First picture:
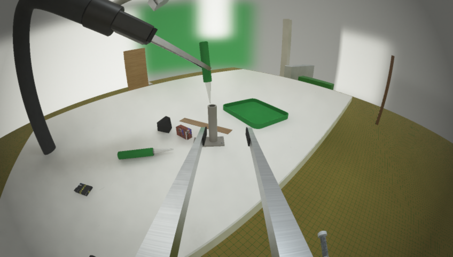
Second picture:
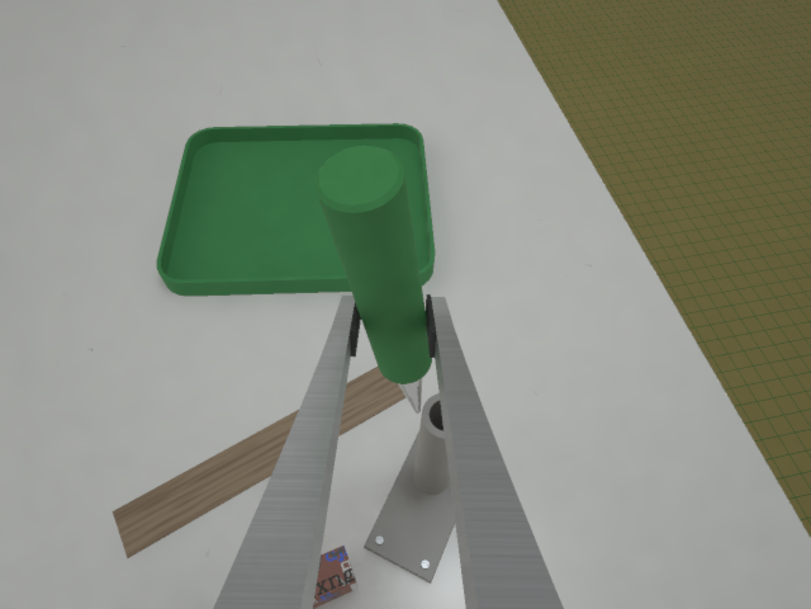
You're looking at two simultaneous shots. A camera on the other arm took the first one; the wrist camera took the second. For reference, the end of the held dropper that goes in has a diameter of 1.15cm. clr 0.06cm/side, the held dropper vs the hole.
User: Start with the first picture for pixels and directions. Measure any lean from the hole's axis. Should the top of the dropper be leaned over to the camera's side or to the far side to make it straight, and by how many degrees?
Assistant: To the camera's side, 6.2 degrees.
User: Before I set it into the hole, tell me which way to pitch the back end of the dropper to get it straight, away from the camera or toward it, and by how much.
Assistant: Toward the camera by 6.2°
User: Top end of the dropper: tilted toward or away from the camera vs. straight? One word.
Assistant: away
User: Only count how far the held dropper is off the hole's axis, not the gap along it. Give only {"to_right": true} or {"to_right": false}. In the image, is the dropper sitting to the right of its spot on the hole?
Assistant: {"to_right": false}
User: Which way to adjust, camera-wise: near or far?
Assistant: Near.
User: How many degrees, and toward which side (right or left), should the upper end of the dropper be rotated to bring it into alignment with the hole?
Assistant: 4.8° to the right
